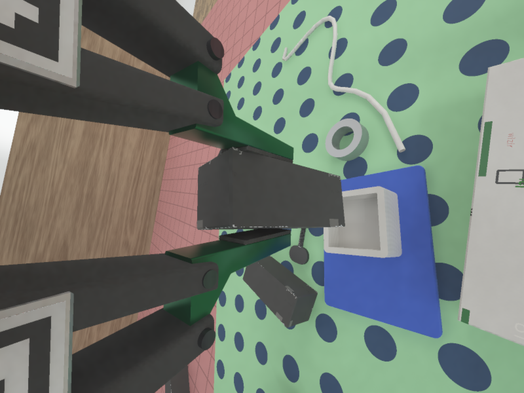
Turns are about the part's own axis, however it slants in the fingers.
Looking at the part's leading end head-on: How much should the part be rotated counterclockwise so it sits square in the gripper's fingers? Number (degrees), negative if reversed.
10
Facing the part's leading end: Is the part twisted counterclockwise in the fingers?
No
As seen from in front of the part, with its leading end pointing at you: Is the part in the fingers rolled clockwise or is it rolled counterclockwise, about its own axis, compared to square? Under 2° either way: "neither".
Clockwise
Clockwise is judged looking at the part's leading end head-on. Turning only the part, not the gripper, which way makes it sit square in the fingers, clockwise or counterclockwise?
Counterclockwise
